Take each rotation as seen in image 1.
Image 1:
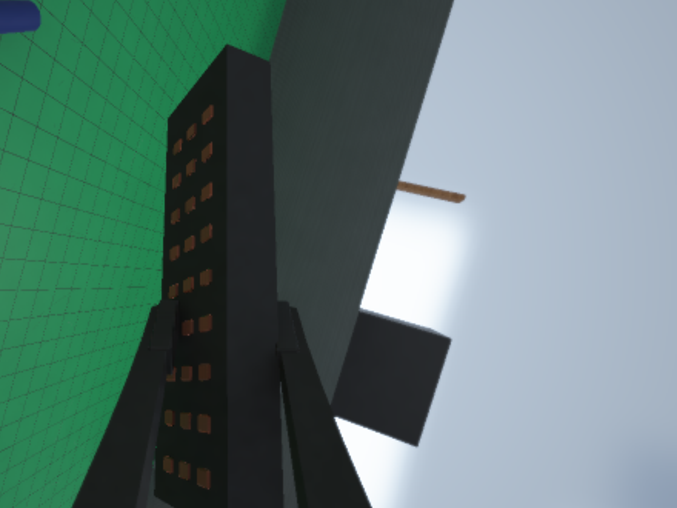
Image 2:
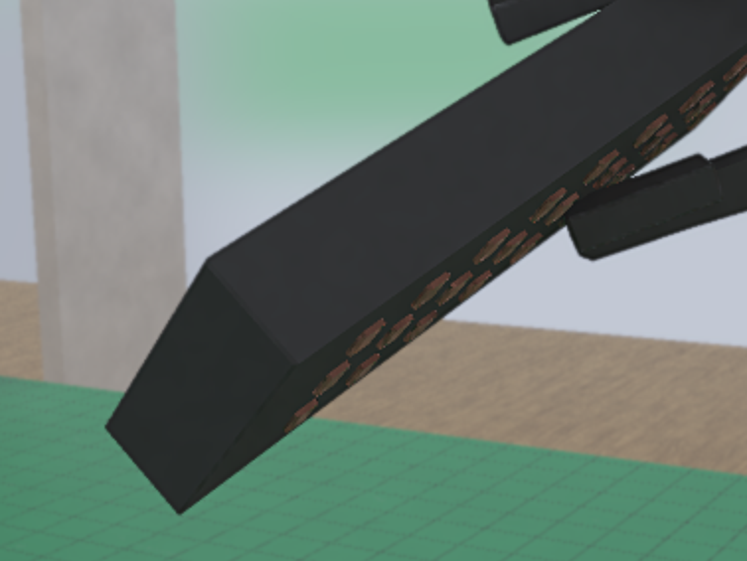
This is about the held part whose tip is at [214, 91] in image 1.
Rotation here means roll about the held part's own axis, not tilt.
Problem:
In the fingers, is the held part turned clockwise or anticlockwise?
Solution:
Clockwise
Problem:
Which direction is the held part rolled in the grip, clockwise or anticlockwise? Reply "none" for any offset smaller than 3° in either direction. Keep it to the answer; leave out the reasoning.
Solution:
Clockwise
